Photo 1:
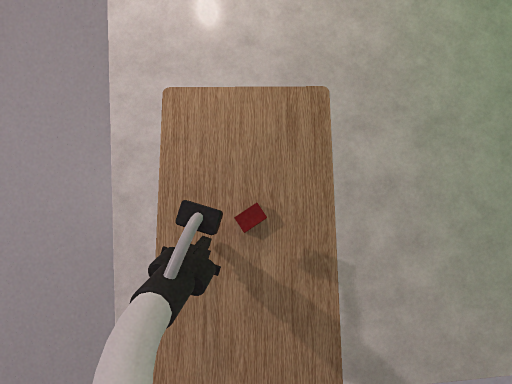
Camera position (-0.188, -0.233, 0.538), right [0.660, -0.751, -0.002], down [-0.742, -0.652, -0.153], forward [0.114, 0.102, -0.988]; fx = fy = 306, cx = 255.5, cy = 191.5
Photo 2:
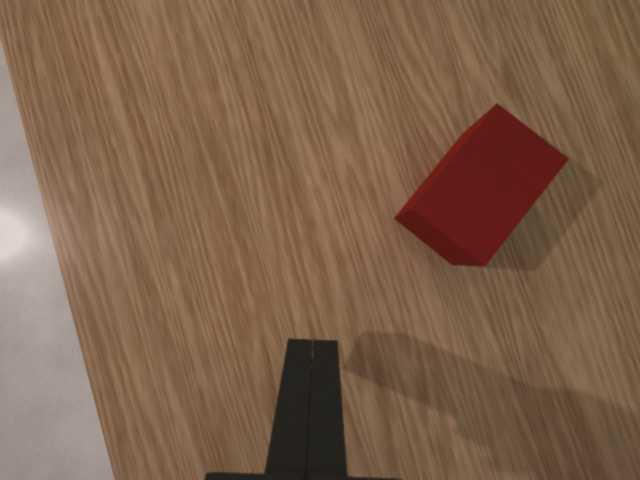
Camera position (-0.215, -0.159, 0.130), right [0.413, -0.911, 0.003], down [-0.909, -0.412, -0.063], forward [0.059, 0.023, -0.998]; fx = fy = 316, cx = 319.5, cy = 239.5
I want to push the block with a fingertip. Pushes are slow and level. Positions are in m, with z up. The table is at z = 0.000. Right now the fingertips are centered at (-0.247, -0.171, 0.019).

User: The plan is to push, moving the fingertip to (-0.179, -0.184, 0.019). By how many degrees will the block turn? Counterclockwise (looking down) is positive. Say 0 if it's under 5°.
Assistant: -20
